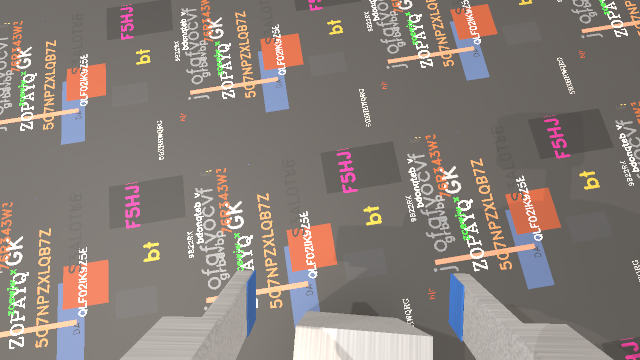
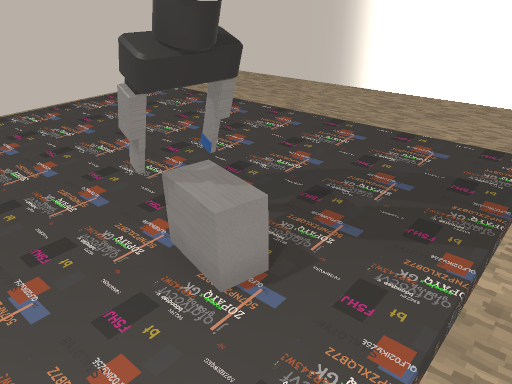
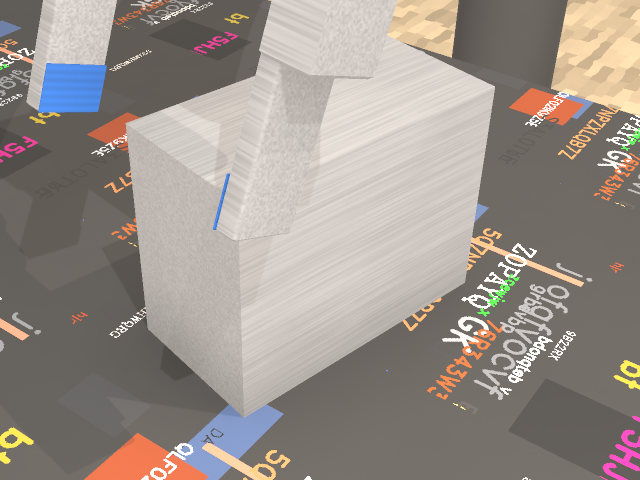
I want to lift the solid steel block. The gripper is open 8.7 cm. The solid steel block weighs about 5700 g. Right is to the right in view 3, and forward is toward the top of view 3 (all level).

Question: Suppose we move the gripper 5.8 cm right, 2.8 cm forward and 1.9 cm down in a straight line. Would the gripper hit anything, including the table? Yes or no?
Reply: Yes
